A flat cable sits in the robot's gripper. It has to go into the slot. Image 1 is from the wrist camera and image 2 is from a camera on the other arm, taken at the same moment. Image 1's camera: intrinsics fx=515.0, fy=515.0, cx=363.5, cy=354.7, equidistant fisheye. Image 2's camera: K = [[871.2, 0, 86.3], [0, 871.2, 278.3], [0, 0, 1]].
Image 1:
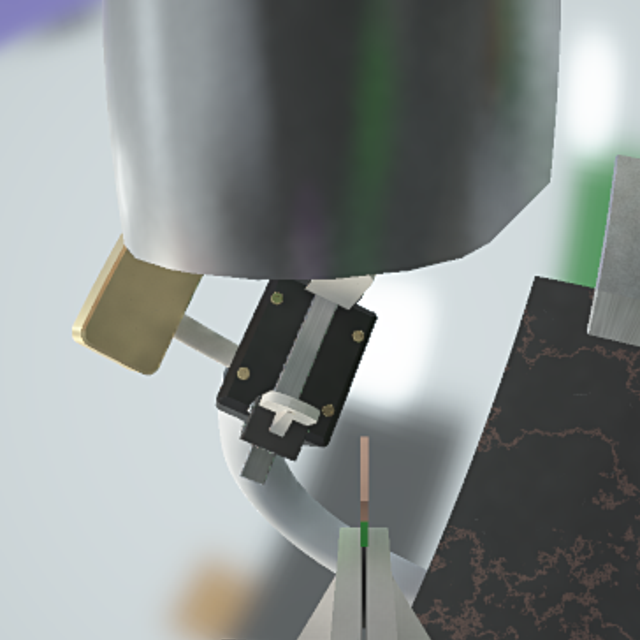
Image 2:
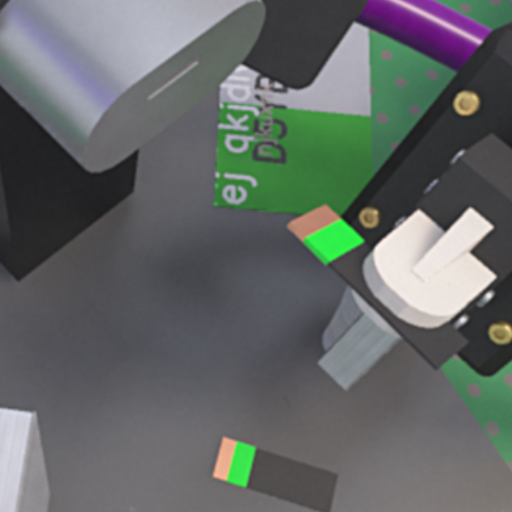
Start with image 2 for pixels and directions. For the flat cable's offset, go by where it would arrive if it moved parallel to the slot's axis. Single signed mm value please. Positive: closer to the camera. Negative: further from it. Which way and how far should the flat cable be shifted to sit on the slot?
-1

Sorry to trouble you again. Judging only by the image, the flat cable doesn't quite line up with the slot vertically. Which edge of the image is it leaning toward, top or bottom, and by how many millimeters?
Bottom, 2 mm

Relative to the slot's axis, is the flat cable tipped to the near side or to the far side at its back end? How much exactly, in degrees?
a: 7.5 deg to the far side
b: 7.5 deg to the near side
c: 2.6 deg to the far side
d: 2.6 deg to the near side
d

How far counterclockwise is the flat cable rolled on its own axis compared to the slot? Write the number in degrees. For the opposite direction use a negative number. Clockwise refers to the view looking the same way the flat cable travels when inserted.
-27.4

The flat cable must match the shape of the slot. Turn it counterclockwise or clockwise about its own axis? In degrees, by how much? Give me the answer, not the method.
27.4 deg counterclockwise

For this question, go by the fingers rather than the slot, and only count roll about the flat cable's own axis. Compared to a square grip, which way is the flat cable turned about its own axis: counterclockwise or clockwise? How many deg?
0.0 deg
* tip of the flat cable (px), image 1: x=364, y=467
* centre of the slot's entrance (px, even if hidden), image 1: x=350, y=179
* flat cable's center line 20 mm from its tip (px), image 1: x=363, y=552
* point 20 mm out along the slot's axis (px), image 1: x=352, y=358
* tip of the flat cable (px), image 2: x=306, y=215
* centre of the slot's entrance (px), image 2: x=174, y=77
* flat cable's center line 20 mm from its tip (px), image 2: x=386, y=292
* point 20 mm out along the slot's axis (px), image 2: x=246, y=142
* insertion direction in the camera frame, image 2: [-0.66, -0.69, 0.30]
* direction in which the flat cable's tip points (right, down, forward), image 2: [-0.62, -0.71, 0.33]
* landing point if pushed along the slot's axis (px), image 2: x=164, y=85
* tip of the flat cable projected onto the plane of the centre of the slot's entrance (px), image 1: x=364, y=175

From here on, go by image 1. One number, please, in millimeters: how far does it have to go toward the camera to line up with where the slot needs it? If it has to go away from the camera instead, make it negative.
+2 mm

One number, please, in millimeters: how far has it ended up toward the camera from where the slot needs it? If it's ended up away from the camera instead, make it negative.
-2 mm
